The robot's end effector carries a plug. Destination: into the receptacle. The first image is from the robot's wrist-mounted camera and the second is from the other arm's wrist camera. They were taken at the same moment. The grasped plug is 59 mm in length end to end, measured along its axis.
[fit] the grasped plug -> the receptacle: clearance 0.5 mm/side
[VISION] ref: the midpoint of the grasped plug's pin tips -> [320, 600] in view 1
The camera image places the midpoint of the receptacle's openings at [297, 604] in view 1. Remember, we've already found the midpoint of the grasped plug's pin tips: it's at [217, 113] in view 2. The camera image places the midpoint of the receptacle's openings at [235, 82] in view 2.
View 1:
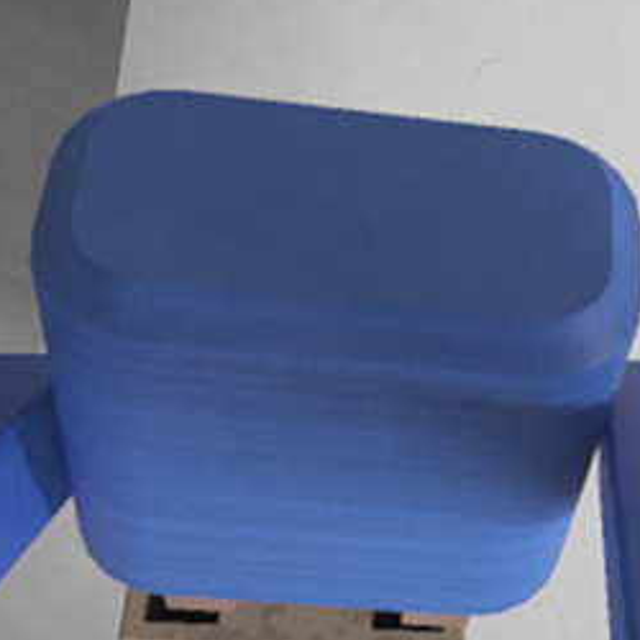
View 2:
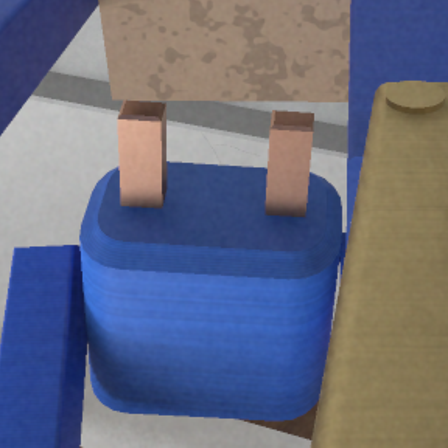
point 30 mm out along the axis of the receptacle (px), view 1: [277, 450]
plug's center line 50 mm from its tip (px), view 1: [346, 284]
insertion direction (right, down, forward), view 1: [-0.10, 0.57, 0.81]
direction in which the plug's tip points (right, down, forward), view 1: [-0.18, 0.59, 0.79]
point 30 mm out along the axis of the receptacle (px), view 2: [244, 229]
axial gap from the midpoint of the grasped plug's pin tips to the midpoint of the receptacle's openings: 4.5 mm
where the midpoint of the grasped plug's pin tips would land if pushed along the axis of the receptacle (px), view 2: [215, 89]
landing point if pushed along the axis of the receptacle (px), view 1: [322, 620]
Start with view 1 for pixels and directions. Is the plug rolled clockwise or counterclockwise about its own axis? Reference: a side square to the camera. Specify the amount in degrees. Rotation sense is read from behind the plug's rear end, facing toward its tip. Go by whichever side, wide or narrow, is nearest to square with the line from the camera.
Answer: clockwise, 1.2 degrees
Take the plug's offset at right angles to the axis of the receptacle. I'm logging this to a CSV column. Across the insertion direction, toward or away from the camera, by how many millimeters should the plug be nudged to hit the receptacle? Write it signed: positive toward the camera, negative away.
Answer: -2.1
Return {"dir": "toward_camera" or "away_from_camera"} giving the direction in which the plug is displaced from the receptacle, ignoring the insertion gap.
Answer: {"dir": "toward_camera"}
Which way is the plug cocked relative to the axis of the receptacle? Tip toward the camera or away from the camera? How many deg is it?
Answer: toward, 0.4 degrees
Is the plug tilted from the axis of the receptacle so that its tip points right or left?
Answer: left
